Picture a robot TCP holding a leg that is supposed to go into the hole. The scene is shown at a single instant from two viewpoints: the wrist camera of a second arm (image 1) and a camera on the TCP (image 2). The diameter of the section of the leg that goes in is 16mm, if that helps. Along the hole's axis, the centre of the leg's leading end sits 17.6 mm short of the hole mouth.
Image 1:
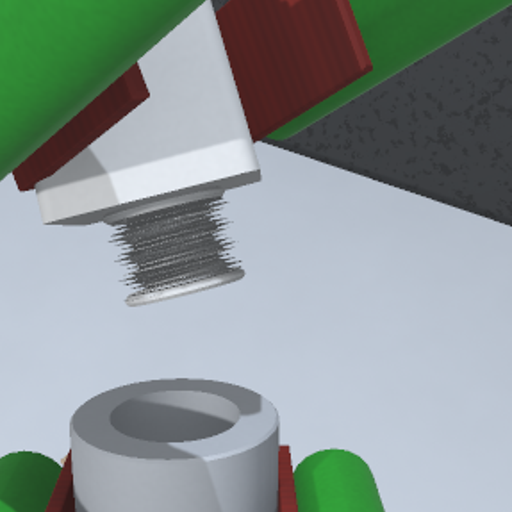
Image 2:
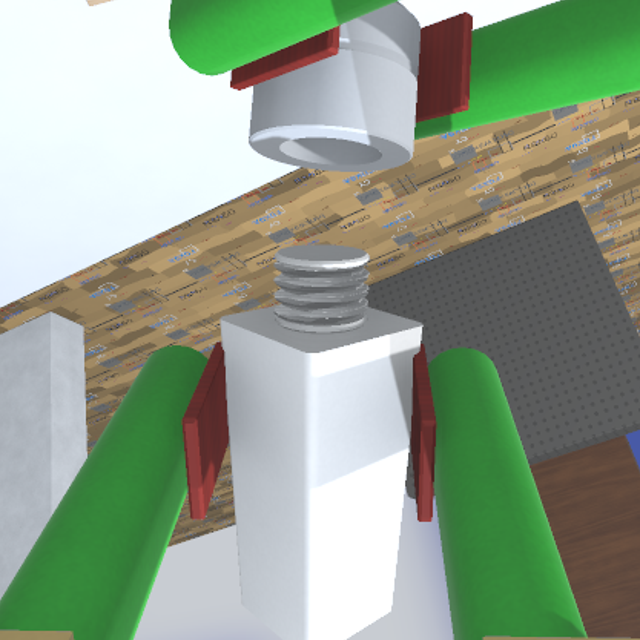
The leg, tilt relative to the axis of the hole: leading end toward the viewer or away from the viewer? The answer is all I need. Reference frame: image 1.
Toward
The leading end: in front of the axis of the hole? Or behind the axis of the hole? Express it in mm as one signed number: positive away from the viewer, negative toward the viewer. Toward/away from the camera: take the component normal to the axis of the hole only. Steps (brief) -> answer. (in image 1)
Image 1: leading end at (186, 292), hole at (175, 414)
Image 2: leading end at (322, 252), hole at (330, 152)
Let g be the gap along the axis, d the offset away from image 1's camera, and s the offset to the right in image 1
s ≈ 1.9 mm
In image 1 it looks 15.2 mm out along the axis: 0.92 g + 0.4 d = 15.2
In image 2 it looks -0.2 mm across the axis (right is positive): -0.6 d - 0.8 s = -0.2
Solving: g = 17.5 mm, d = -2.2 mm
Answer: -2.2
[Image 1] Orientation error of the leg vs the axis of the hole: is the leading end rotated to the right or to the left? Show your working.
Leading end at (186, 292)
20 mm back along its center line: (145, 132)
If it were straight, that would be at (183, 127)
The difference has a component of 38.6 px to the left
At about 8.41 px/mm, that's 38.6 / 8.41 = 4.6 mm
Its tail end leans asin(4.6 / 20) = 13° that way, so its leading end points to the right
Answer: Right
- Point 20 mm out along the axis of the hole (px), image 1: (171, 269)
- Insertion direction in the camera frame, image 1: [-0.01, 0.94, 0.33]
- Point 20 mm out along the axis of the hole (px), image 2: (322, 269)
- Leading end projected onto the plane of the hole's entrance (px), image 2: (330, 147)
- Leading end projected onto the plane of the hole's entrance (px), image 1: (189, 420)
